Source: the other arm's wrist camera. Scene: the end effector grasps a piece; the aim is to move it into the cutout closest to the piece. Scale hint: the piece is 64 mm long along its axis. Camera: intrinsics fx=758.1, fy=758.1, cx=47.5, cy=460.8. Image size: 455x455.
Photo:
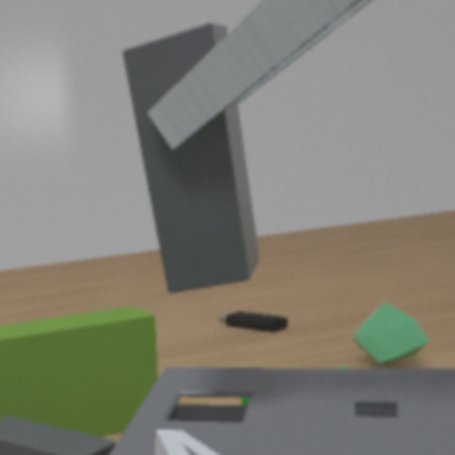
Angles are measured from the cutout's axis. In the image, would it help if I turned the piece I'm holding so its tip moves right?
No
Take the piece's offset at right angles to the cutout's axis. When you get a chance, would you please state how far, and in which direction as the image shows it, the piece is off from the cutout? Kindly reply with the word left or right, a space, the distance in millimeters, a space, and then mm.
right 3.0 mm
